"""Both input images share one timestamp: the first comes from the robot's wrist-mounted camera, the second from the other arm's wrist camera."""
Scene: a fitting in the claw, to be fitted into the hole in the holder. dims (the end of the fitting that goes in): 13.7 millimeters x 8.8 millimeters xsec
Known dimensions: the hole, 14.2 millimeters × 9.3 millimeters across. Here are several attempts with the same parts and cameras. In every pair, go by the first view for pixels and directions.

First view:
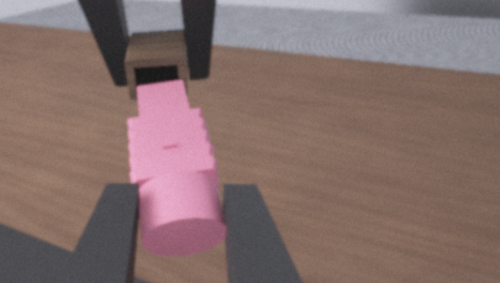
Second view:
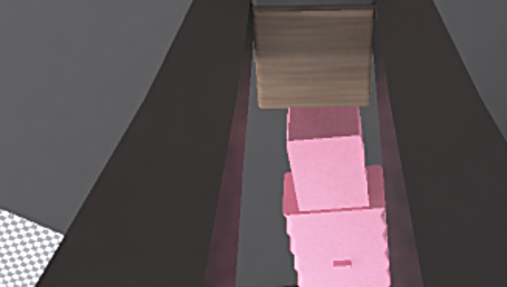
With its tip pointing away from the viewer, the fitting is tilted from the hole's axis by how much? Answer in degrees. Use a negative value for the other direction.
1

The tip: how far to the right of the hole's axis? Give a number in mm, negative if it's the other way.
1.8
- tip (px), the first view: (161,95)
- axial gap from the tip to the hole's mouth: 10.8 mm

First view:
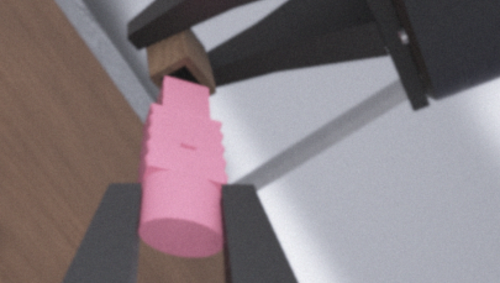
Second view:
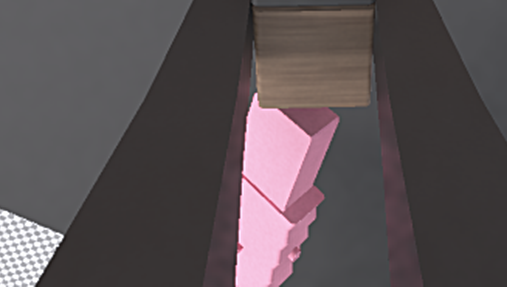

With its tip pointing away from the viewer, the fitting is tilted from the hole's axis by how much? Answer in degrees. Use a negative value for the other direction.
15

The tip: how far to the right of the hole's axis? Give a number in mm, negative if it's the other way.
-1.0
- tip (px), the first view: (182,93)
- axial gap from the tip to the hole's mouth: 6.3 mm

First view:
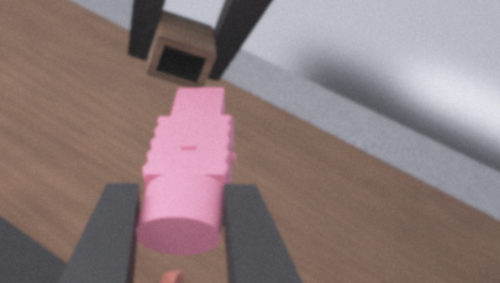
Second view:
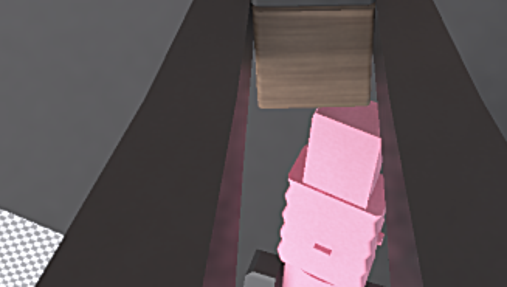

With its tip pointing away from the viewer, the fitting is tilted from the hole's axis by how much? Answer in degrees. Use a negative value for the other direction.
3

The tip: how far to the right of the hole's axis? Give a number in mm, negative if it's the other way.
6.2
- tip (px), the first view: (201,100)
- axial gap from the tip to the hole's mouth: 12.2 mm
